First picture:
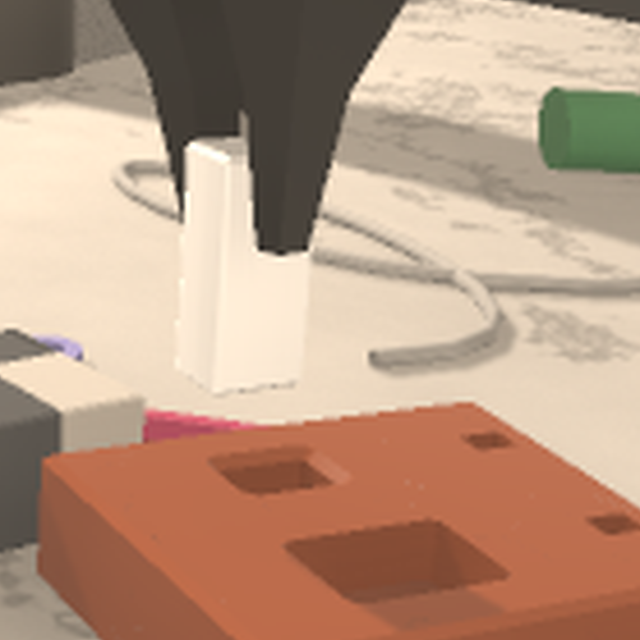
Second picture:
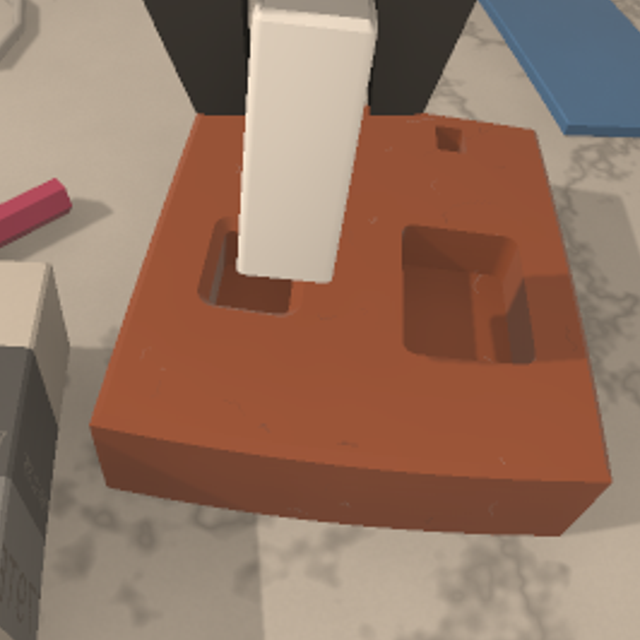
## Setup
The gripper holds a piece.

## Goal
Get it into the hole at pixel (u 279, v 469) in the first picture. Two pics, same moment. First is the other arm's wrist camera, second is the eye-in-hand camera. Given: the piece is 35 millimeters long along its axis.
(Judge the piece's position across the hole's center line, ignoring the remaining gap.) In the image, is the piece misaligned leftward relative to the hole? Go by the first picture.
Yes

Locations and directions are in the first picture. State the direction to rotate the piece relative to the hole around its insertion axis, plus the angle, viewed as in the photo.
clockwise, 2.7°

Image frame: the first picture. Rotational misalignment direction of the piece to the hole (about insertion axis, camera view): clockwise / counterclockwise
counterclockwise

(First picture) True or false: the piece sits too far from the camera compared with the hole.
False
